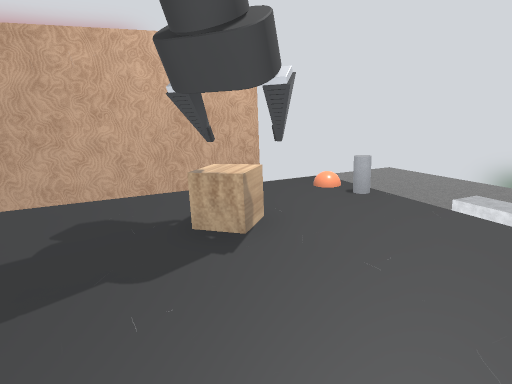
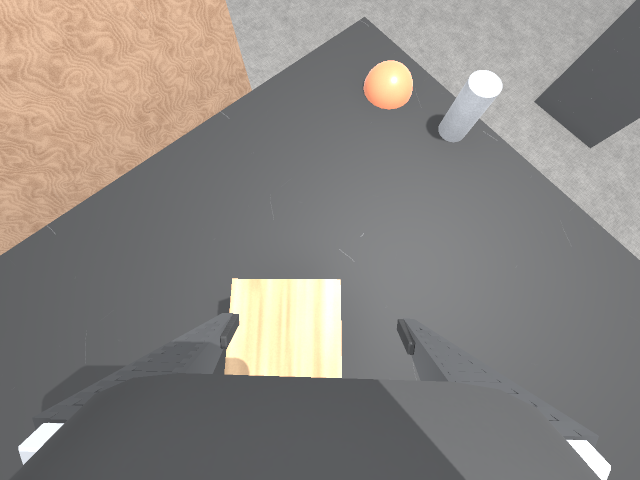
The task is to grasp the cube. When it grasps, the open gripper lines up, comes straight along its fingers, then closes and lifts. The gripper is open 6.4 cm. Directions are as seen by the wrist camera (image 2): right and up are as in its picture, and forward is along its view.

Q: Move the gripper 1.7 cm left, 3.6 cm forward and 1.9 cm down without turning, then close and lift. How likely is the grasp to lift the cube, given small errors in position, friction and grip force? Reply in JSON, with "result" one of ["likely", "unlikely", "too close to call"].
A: {"result": "likely"}

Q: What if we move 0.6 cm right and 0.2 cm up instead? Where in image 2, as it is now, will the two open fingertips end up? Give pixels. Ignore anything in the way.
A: (254, 314) and (412, 319)

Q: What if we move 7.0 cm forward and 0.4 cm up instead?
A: (269, 282) and (368, 285)

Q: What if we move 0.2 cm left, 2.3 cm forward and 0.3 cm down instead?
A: (248, 311) and (380, 315)

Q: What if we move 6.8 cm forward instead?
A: (269, 289) and (368, 292)

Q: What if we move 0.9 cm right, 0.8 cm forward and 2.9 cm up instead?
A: (265, 246) and (412, 250)

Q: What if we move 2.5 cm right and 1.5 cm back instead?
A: (297, 330) and (477, 336)

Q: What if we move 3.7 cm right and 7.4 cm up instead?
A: (331, 137) and (489, 141)

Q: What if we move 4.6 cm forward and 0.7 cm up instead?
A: (262, 284) and (375, 287)
